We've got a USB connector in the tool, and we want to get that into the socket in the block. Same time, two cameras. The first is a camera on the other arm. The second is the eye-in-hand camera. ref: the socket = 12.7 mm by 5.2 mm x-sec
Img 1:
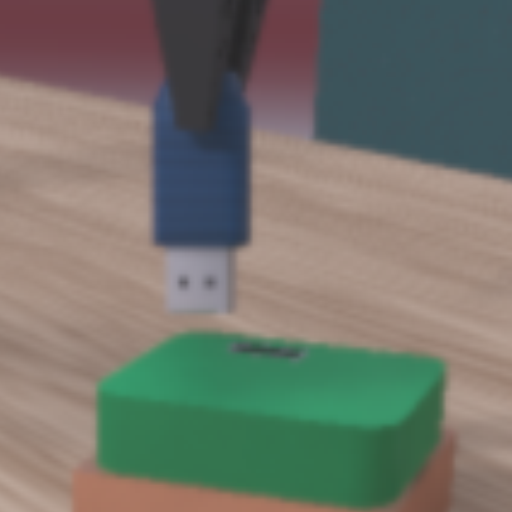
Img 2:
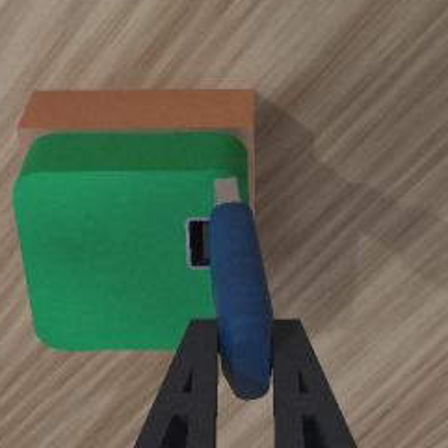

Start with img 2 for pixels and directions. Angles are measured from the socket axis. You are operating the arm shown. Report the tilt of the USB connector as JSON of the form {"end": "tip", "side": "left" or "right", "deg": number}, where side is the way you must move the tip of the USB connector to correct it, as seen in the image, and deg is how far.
{"end": "tip", "side": "right", "deg": 6}
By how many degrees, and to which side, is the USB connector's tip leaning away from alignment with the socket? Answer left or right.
6 degrees, left
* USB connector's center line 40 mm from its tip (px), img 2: [249, 355]
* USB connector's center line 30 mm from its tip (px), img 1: [200, 146]
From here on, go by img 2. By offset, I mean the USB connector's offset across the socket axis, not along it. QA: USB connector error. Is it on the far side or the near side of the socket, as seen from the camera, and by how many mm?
Near side, 14.9 mm
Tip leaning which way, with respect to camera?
Away from the camera.
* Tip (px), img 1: [201, 312]
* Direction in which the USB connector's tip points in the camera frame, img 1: [0.01, 0.98, 0.19]
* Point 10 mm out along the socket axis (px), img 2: [199, 278]
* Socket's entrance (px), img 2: [201, 243]
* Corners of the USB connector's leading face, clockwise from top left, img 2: [213, 178], [236, 176], [236, 227], [214, 228]
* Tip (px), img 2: [225, 203]
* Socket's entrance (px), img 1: [267, 351]
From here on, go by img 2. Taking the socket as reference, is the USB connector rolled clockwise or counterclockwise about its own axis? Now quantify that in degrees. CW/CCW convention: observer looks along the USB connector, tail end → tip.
Clockwise, 1°
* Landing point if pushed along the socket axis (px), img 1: [200, 335]
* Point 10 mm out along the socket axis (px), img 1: [270, 296]
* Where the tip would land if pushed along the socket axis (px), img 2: [225, 188]
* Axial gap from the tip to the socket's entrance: 4.4 mm
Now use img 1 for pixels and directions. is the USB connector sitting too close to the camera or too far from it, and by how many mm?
too far from the camera, 9.5 mm
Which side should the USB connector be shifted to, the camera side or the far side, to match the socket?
The camera side, 9.5 mm.
